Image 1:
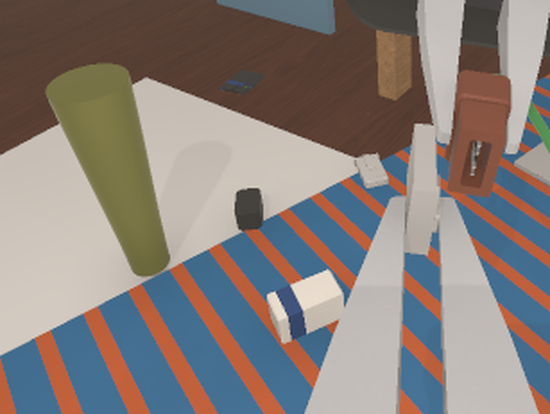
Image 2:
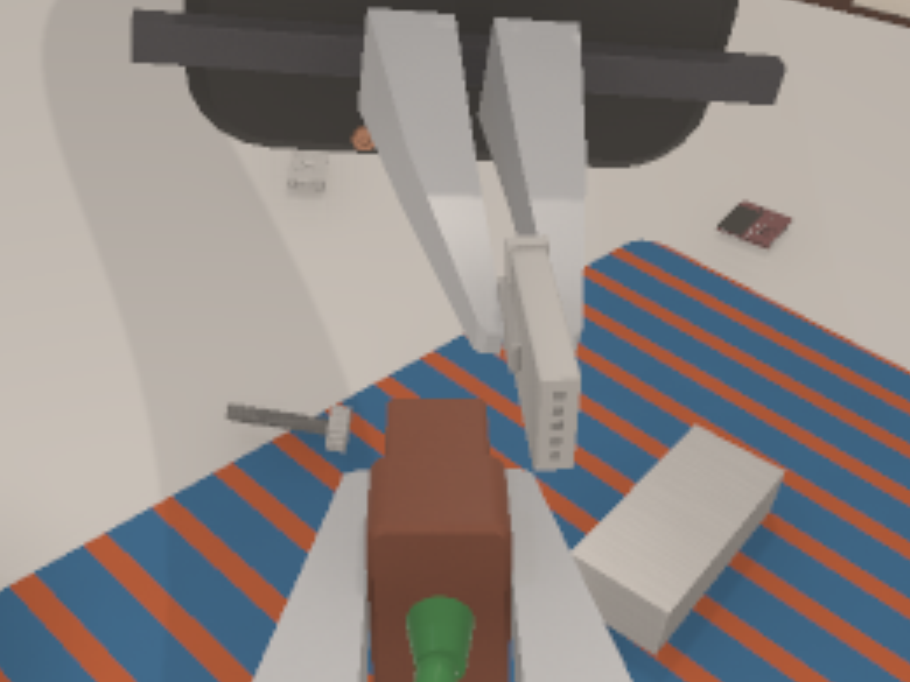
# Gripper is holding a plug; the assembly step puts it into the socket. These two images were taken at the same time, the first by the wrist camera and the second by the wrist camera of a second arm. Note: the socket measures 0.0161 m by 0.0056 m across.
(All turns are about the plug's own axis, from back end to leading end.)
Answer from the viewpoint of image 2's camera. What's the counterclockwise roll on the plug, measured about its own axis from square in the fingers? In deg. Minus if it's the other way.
8
